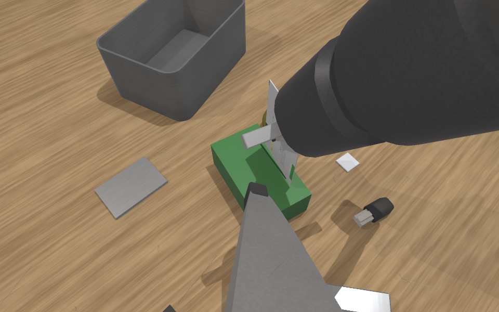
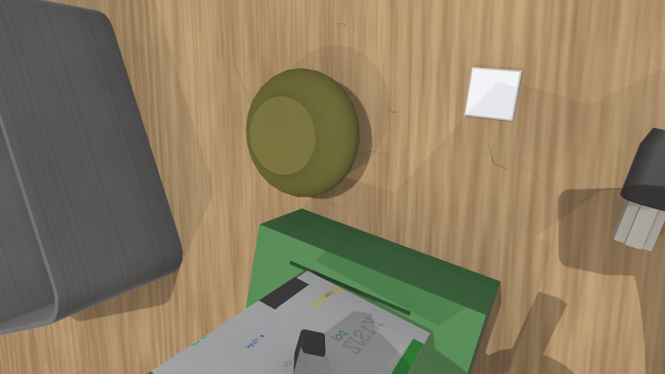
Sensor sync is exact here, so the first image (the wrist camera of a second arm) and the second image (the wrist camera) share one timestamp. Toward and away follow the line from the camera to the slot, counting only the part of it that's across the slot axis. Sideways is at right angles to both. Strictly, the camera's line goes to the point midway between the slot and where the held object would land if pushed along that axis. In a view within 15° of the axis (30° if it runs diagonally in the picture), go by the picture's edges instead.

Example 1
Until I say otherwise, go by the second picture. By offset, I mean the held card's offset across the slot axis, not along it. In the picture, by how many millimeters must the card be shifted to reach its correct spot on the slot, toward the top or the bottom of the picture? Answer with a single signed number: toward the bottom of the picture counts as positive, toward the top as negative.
-8.5 mm
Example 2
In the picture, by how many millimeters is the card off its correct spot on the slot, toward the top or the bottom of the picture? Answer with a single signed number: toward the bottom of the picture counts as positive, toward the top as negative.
+8.5 mm
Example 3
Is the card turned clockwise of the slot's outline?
Yes.
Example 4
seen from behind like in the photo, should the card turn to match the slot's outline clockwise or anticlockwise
anticlockwise
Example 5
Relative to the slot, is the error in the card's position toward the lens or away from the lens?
Toward the lens
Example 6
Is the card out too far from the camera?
No
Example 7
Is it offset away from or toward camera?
Toward
